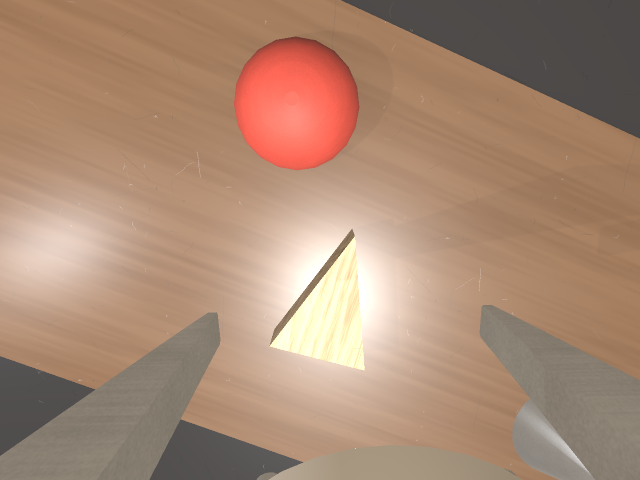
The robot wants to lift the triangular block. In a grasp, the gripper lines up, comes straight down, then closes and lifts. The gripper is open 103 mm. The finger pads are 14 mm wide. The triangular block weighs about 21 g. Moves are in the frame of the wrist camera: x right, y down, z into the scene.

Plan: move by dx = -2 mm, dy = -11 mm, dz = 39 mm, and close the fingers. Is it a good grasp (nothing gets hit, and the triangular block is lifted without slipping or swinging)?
No.

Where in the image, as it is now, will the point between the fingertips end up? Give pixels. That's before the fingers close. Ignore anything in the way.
(337, 283)

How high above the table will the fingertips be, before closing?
21 mm

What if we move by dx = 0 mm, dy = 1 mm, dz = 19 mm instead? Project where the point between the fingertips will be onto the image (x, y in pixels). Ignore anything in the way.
(345, 316)

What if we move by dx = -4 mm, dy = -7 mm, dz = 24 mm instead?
(336, 296)

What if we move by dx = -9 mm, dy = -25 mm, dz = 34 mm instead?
(324, 257)

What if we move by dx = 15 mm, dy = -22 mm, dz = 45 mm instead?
(371, 261)

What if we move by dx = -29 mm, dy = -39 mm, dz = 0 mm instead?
(274, 223)

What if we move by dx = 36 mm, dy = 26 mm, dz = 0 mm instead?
(441, 389)

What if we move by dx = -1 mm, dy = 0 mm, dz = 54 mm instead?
(339, 300)
